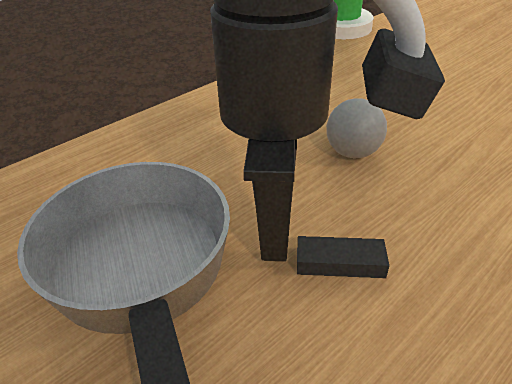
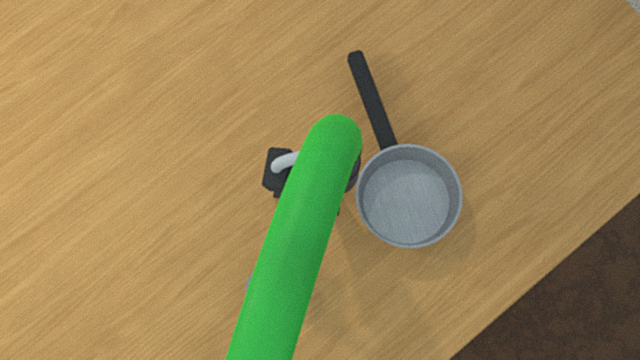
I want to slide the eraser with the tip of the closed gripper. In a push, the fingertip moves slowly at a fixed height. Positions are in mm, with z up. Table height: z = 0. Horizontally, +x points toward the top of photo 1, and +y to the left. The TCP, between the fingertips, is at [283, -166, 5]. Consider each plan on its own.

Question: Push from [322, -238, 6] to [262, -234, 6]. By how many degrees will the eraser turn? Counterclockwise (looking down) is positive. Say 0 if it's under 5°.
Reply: -48

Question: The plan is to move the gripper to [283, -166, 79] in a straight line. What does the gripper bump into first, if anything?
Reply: Nothing

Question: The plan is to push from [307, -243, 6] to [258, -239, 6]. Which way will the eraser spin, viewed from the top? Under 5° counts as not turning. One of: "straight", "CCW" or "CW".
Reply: CW

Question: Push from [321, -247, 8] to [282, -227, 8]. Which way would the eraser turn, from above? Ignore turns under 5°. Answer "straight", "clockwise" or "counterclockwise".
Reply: clockwise

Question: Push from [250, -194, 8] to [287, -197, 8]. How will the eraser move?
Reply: It slides, and turns clockwise by about 35° (seen from above).

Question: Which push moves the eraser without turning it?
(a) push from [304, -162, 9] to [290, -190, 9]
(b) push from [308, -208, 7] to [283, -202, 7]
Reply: (a)

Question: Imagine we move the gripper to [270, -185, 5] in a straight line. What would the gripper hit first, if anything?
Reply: The eraser
